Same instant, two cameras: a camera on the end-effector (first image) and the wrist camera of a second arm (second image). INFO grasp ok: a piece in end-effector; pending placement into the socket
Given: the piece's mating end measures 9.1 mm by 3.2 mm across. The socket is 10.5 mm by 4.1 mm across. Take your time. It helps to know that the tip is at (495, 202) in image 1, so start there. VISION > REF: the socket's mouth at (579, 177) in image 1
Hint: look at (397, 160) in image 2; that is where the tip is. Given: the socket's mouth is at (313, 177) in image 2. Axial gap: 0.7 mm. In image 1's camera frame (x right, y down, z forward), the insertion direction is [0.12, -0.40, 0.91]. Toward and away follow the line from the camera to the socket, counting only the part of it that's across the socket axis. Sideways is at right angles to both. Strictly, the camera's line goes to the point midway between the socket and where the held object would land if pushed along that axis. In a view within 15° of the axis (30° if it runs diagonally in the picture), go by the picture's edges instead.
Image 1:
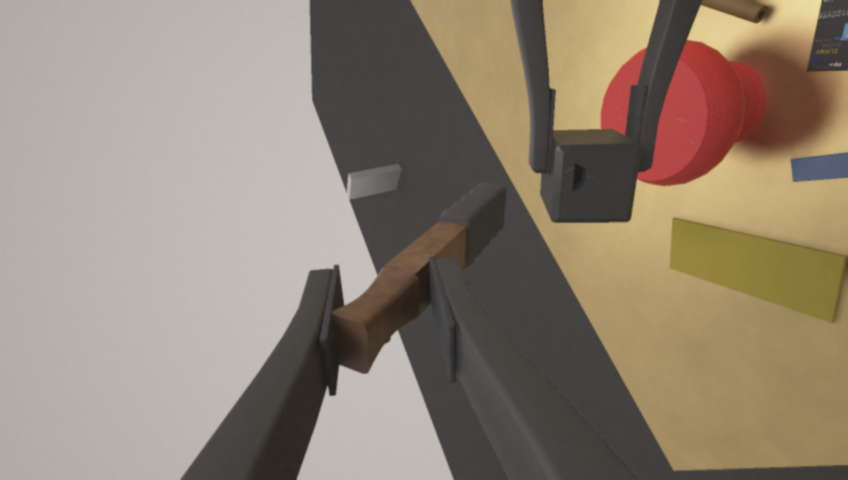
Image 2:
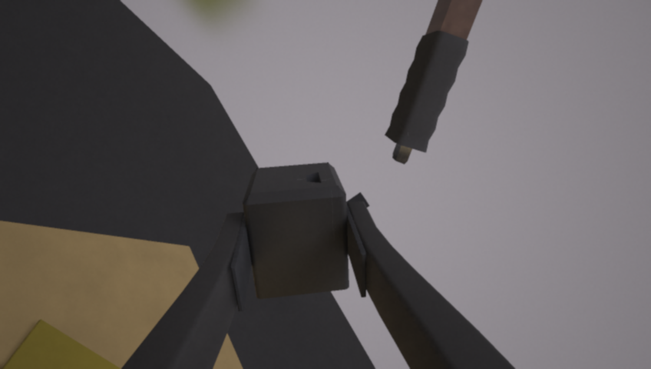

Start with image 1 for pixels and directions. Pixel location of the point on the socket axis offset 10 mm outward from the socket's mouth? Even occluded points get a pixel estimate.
(585, 185)
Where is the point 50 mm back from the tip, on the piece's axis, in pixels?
(436, 258)
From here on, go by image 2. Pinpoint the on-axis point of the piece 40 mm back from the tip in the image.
(445, 35)
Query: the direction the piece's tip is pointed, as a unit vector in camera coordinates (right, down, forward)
[-0.30, 0.91, 0.28]
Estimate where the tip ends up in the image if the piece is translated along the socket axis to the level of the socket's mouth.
(397, 162)
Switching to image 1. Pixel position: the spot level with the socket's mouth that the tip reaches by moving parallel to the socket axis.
(495, 201)
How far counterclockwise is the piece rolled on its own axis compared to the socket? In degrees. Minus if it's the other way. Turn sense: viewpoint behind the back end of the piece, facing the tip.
-3.2
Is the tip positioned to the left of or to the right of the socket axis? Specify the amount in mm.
left, 29.8 mm
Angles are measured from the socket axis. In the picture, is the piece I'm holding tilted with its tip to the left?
No
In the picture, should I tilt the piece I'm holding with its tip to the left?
Yes
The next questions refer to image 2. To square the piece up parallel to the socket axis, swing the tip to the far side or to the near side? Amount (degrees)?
far side, 4.5°
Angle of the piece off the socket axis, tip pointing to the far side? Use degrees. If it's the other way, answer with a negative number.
-4.5
